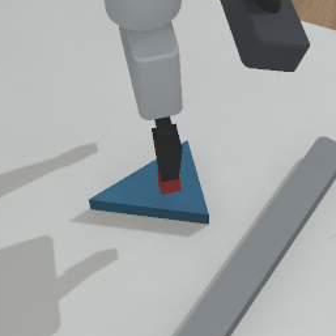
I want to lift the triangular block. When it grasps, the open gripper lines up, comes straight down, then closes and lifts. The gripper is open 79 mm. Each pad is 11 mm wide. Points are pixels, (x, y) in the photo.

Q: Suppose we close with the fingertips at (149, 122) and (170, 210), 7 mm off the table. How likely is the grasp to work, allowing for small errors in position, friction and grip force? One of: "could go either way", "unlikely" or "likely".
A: unlikely
